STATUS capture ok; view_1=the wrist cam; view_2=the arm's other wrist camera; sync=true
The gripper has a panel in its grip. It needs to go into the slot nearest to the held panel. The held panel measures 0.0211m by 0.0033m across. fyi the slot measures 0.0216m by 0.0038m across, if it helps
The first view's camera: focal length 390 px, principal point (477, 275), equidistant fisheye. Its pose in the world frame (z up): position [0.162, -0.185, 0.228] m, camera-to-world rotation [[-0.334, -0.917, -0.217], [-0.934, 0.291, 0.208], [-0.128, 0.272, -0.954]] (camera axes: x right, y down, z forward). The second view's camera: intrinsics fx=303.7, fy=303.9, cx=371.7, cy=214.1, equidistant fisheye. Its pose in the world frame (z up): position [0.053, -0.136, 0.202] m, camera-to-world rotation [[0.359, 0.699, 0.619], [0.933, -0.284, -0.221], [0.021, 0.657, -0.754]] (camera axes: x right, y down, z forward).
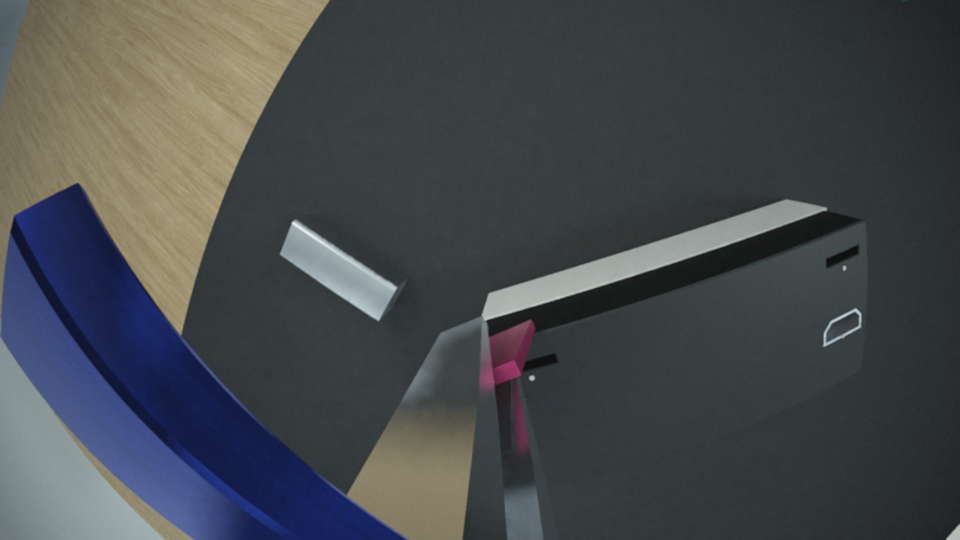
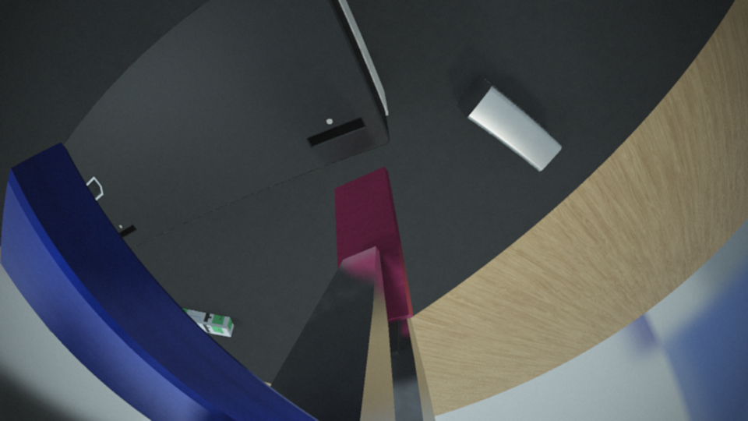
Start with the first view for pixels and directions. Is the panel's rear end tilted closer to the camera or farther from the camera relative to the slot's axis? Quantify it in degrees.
Closer, 13 deg
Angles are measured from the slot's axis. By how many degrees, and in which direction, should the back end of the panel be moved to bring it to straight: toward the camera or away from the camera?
13°, away from the camera
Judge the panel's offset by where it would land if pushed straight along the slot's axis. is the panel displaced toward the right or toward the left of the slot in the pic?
toward the left
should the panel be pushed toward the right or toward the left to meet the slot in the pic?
toward the right
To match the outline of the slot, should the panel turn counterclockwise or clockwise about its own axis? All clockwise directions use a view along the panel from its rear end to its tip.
Clockwise
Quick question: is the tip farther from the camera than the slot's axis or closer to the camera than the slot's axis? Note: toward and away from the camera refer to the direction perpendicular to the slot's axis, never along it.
Closer
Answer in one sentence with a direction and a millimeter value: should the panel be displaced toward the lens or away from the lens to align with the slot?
It should be displaced 15.5 mm away from the lens.
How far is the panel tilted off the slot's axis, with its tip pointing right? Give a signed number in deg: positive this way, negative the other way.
5
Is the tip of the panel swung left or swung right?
It's swung right.
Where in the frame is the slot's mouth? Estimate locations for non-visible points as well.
(528, 366)
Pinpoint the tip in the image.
(504, 336)
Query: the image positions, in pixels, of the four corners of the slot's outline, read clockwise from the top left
(498, 369), (554, 354), (557, 362), (502, 377)
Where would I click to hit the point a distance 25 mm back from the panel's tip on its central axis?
(492, 353)
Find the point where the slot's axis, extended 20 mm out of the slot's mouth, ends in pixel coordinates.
(527, 395)
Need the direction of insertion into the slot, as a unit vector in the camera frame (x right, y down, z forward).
[0.13, -0.27, 0.95]
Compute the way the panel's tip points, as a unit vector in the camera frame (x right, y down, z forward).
[0.20, -0.04, 0.98]
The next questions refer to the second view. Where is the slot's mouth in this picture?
(335, 133)
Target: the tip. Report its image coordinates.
(360, 179)
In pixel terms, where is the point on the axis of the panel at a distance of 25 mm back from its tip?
(366, 237)
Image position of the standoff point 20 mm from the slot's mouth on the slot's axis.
(330, 160)
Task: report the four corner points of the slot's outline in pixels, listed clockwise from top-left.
(307, 139), (361, 118), (364, 127), (312, 147)
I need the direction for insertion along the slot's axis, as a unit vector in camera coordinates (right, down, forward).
[-0.02, -0.66, 0.75]
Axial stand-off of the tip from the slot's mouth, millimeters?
8.2 mm
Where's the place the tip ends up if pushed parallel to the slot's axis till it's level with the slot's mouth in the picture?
(361, 168)
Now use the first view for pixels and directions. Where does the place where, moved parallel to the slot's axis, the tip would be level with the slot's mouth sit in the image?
(506, 326)
